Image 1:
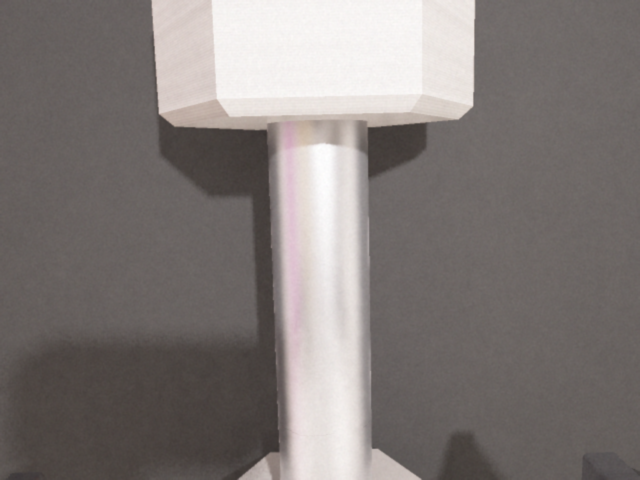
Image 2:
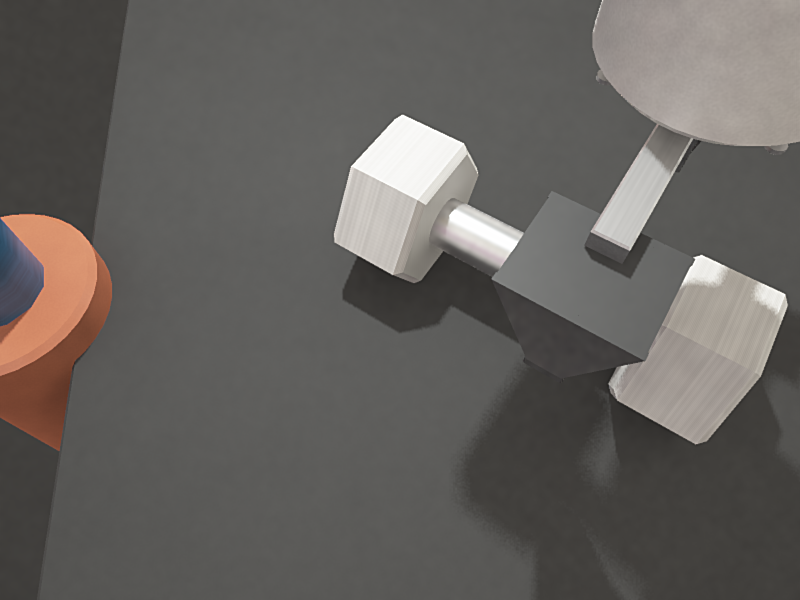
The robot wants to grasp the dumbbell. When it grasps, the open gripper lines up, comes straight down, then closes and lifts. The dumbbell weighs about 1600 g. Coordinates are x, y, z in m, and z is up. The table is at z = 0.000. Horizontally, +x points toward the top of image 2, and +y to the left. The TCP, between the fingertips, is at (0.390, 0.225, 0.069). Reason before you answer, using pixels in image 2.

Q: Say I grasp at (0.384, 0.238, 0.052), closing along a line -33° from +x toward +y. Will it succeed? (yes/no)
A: Open fingertips: (506, 390) and (620, 202)
Their height above the table: 0.052 m
Way in: clear.
Between the pads: nothing. They close 0.008 m short of it.
Answer: no
